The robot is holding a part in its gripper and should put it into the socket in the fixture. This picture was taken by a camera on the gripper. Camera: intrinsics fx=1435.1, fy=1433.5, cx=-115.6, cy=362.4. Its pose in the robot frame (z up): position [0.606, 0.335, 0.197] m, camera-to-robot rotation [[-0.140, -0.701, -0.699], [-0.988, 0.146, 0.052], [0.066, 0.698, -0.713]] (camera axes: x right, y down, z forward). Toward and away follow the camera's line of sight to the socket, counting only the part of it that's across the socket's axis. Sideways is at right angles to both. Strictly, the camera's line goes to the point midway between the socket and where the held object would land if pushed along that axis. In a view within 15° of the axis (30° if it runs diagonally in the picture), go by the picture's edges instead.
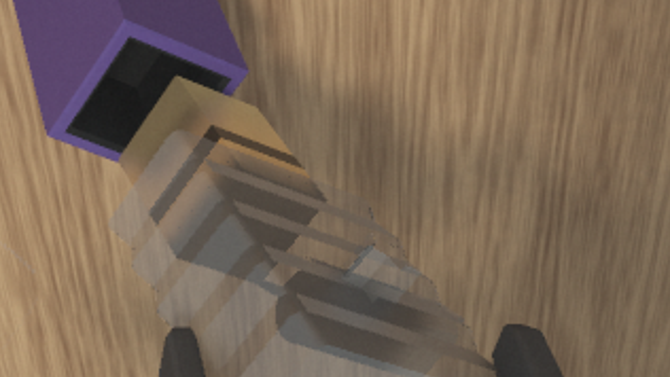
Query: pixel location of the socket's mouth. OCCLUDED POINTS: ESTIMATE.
[147, 105]
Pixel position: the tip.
[185, 131]
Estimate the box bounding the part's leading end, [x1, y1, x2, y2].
[119, 75, 251, 183]
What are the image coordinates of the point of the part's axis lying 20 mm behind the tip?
[244, 218]
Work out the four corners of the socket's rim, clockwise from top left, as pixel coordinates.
[130, 42], [224, 81], [162, 164], [71, 129]
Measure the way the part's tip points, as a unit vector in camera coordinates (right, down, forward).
[-0.22, -0.66, 0.72]
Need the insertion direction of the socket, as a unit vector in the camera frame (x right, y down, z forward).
[-0.07, -0.70, 0.71]
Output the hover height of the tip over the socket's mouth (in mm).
3 mm
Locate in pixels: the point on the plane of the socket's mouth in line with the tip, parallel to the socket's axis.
[181, 120]
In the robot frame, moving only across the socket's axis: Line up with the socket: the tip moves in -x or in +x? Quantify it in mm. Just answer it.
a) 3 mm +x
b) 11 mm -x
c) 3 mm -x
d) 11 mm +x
a
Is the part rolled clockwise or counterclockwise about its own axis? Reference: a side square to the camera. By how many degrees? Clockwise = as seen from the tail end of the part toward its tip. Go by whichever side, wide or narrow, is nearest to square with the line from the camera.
Counterclockwise, 27°
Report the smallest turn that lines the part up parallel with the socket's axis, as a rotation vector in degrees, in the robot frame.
[-9, 0, 0]
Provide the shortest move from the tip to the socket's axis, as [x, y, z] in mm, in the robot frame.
[3.2, 4.6, 0.0]
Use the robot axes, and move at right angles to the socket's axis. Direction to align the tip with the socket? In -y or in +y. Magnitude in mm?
+y, 5 mm
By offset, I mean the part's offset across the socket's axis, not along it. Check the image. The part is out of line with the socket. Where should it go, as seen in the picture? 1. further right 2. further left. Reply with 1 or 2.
2
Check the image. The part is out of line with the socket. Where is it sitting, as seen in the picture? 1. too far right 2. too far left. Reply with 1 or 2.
1
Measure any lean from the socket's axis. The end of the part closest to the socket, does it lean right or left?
It leans left.
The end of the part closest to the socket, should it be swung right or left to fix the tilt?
It should be swung right.
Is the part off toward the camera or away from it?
away
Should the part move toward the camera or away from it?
toward
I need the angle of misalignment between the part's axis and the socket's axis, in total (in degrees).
9°
